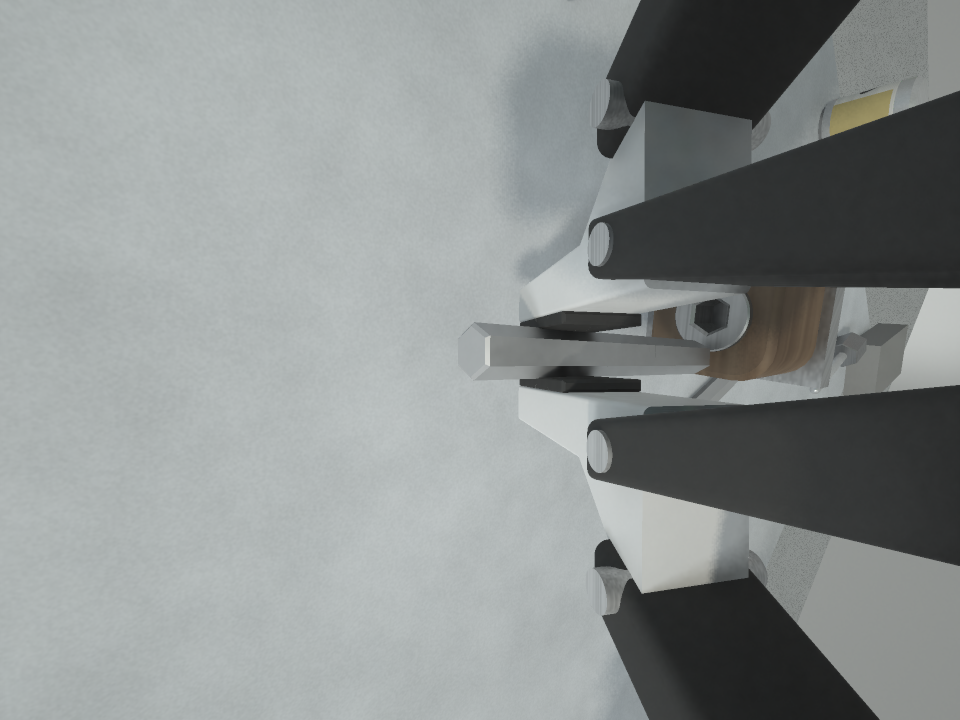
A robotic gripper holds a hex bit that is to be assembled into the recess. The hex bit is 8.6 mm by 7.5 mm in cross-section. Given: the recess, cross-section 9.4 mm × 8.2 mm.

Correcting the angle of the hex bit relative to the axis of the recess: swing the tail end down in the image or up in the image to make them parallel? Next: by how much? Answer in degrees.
3.6° down
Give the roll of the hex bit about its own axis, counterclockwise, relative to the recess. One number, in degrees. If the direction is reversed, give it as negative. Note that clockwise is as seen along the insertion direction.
8.1
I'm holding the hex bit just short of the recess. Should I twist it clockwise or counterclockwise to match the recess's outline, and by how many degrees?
Clockwise, 8.1 degrees.
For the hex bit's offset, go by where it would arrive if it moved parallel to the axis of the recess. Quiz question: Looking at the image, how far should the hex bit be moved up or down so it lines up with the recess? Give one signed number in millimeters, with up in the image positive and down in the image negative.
+11 mm
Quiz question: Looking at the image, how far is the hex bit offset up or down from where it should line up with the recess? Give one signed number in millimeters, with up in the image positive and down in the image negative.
-11 mm
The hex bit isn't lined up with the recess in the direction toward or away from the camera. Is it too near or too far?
Too far
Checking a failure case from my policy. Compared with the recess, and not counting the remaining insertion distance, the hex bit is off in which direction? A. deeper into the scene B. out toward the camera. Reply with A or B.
A
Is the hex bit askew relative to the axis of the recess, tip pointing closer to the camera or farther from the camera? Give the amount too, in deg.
4.2° farther
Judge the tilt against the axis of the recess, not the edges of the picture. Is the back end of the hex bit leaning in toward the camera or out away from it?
toward
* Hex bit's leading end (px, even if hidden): [695, 357]
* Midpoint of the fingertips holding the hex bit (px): [551, 354]
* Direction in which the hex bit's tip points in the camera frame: [0.77, 0.00, 0.63]
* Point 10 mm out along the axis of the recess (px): [688, 314]
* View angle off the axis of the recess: 26.3°
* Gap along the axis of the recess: 4 mm
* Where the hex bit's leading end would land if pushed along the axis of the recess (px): [703, 356]
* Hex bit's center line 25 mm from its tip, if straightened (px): [637, 362]
